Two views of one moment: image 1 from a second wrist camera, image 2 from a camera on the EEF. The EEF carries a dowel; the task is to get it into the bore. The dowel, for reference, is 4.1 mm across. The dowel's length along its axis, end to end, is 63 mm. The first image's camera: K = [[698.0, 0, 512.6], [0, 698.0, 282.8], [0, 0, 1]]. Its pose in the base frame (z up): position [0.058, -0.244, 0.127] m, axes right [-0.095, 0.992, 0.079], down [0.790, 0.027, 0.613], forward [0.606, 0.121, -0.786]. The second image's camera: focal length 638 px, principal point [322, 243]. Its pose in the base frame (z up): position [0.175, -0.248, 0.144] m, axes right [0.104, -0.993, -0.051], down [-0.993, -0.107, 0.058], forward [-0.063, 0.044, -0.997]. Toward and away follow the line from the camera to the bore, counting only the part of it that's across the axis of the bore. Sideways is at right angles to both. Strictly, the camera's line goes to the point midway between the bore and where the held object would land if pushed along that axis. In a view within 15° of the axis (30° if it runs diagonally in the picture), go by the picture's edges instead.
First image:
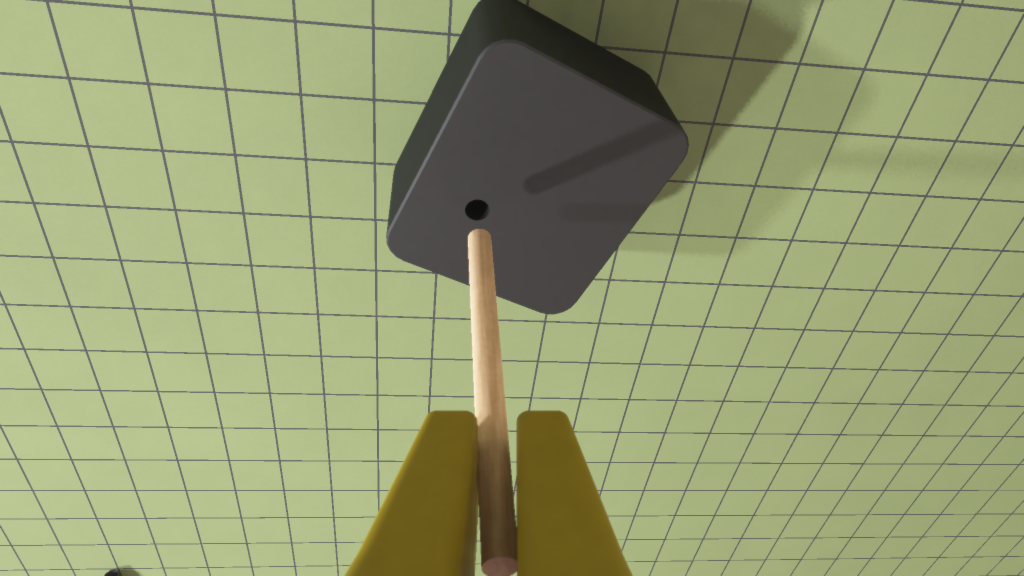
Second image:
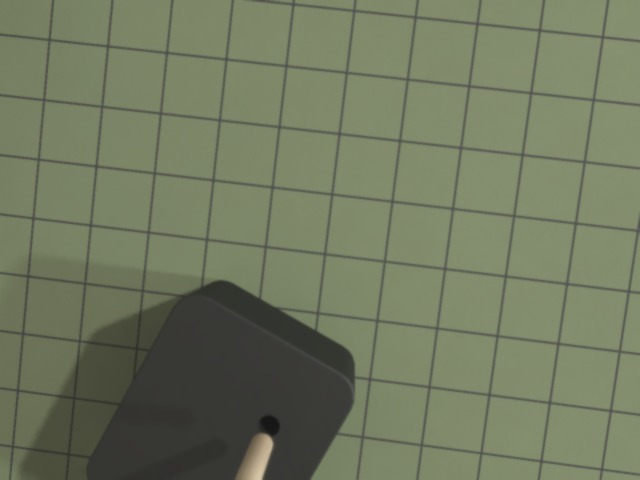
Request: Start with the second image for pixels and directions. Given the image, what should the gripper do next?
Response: It's lined up and straight, so push it straight in.
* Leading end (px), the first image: [479, 238]
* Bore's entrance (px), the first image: [477, 210]
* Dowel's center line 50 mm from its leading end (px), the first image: [494, 469]
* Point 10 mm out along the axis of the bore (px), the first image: [479, 239]
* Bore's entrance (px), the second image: [268, 426]
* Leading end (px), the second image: [261, 444]
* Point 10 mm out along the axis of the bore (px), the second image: [261, 443]
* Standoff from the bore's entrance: 10 mm
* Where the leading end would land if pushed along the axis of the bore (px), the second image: [268, 426]
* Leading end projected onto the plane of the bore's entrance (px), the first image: [477, 209]
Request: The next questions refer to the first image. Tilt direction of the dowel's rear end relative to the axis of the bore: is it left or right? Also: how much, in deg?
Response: 0 degrees
